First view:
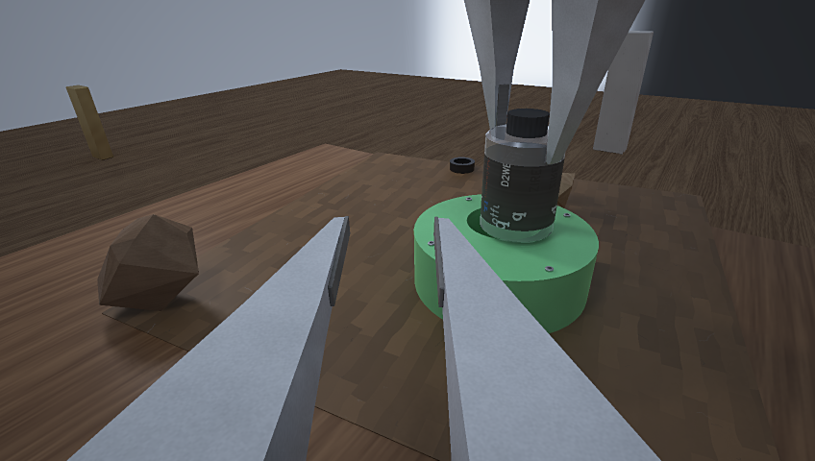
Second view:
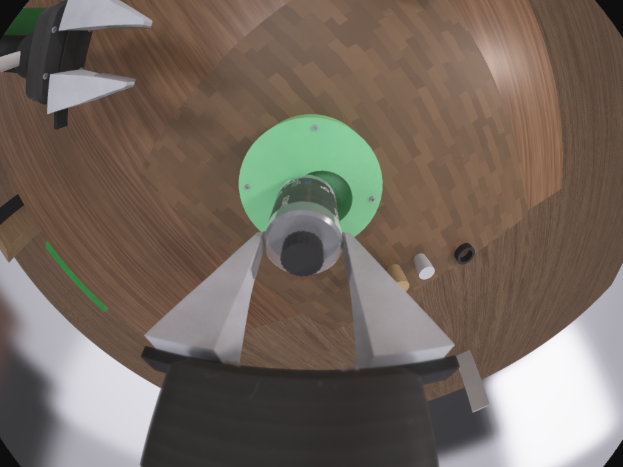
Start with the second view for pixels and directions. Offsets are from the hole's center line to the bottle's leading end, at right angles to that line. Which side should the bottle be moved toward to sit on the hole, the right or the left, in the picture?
right
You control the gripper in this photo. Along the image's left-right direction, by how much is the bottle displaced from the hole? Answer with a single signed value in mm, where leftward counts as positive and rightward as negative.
+12.7 mm
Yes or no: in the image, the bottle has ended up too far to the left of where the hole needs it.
Yes
